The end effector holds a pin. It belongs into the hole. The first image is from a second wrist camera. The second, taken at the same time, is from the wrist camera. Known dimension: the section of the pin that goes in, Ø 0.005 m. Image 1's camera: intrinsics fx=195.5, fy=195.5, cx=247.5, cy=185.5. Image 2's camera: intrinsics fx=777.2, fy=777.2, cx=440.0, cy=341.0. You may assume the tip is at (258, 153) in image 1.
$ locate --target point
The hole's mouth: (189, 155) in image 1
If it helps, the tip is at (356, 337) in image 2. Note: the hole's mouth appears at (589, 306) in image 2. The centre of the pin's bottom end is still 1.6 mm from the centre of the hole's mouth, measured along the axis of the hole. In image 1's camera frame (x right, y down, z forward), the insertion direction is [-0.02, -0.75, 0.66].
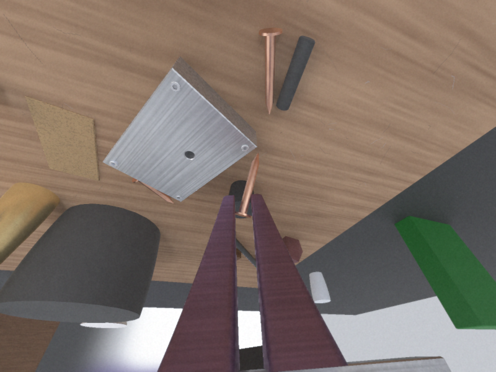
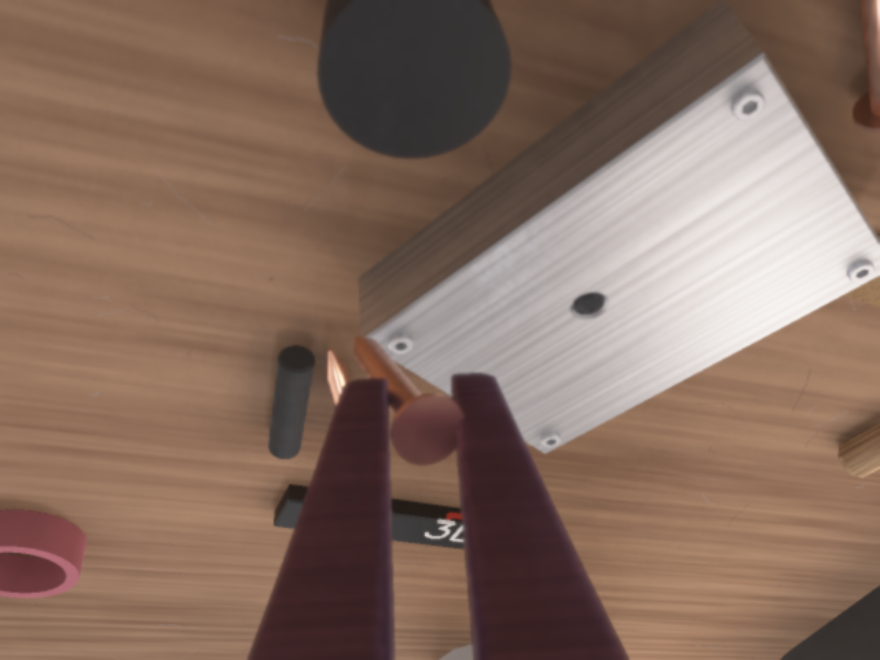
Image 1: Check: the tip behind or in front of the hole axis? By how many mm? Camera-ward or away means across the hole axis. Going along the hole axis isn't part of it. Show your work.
Image 1: tip at (258, 153), hole at (189, 155)
Image 2: tip at (356, 337), hole at (589, 306)
Let g be the gap along the axis, d the offset away from image 1's camera, and s the offset to the right in image 1
s ≈ 43.8 mm
In image 1 it looks -13.9 mm out along the axis: 0.67 g + 0.72 d - 0.18 s = -13.9
In image 2 it looks -7.2 mm out along the axis: 0.75 g - 0.58 d - 0.32 s = -7.2
Solving: g = 1.5 mm, d = -9.8 mm
So: In front, 9.8 mm

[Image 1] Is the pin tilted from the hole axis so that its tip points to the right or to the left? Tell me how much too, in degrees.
Right, 11°

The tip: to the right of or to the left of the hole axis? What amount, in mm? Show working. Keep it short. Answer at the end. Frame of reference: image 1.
Tip at (258, 153), hole at (189, 155)
Gap along the axis ≈ 1.6 mm
Pushed straight in, it lands at (257, 151)
Its miss has a component of 67.7 px to the right
Scale that way ≈ 1.55 px/mm
Offset = 67.7 / 1.55 = 43.7 mm
So: Right, 43.7 mm

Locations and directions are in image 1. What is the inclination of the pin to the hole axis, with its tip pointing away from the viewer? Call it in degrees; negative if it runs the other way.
-29
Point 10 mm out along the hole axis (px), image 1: (186, 165)
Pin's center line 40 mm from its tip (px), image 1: (242, 213)
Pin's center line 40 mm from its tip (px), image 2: (426, 427)
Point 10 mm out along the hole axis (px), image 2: (601, 345)
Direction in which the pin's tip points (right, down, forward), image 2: [-0.35, -0.33, 0.88]
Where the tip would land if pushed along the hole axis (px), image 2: (356, 331)

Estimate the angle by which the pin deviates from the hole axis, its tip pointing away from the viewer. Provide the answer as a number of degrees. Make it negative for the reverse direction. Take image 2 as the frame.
25
